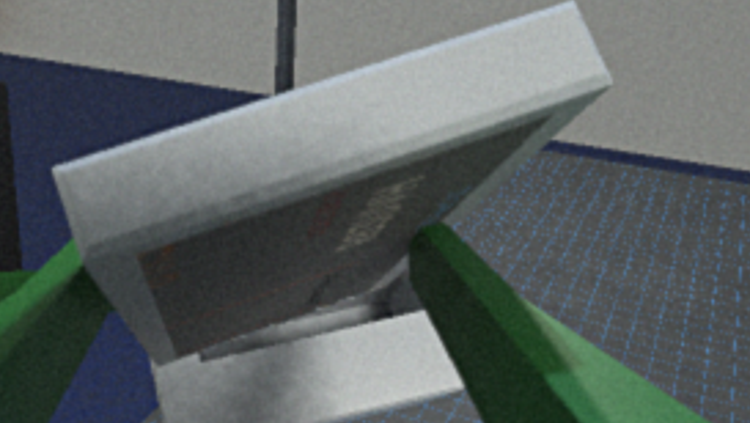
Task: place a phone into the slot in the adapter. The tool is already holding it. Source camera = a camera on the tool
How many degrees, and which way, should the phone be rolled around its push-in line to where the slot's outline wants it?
7° clockwise.
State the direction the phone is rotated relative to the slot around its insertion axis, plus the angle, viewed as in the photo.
counterclockwise, 7°
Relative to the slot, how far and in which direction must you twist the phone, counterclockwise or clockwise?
Twist it 7° clockwise.
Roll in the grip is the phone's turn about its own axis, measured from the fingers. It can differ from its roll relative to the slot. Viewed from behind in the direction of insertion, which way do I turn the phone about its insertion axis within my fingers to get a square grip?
Clockwise
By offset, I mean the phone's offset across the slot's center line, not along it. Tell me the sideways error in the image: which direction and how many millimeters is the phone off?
Left, 10.3 mm
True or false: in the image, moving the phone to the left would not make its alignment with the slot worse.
False
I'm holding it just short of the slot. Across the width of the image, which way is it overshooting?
To the left.
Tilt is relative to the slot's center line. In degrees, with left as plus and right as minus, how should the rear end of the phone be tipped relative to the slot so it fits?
+3°
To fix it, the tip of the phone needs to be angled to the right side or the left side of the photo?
It needs to be angled to the right side.
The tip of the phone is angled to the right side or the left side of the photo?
It is angled to the left side.
